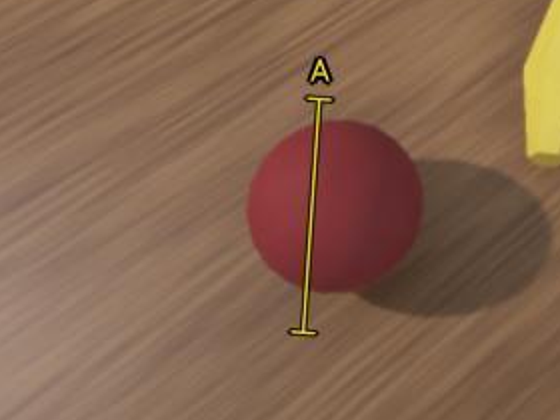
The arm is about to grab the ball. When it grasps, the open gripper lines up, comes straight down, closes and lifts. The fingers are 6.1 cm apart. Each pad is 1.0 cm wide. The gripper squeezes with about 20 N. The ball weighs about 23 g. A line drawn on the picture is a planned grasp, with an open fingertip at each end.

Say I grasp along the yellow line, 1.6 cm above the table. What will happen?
It's held firmly, and lifts cleanly.
